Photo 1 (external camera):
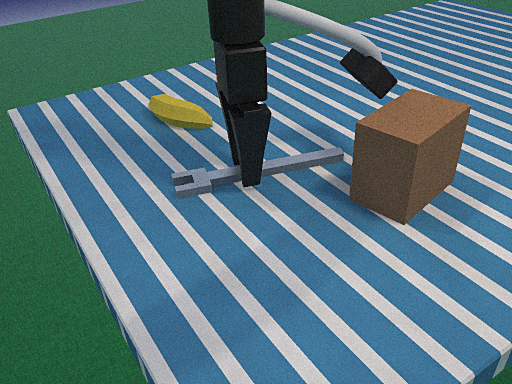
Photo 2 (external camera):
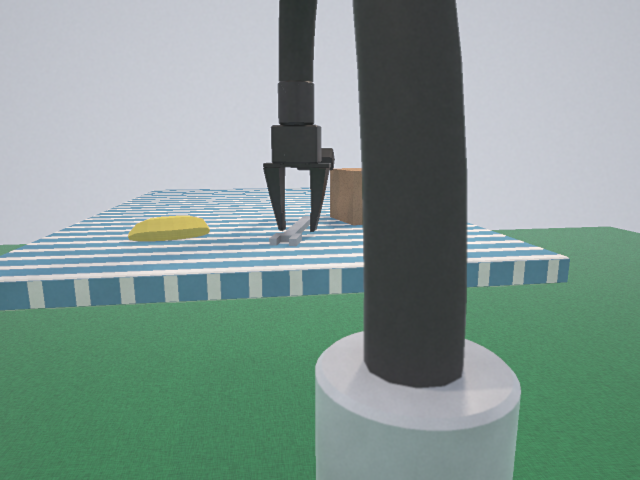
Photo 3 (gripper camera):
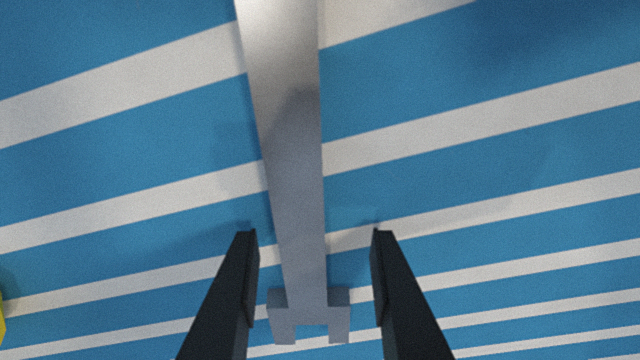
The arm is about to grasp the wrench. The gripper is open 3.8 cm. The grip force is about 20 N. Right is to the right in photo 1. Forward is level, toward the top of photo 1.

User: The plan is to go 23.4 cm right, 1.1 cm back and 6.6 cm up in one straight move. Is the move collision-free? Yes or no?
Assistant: No
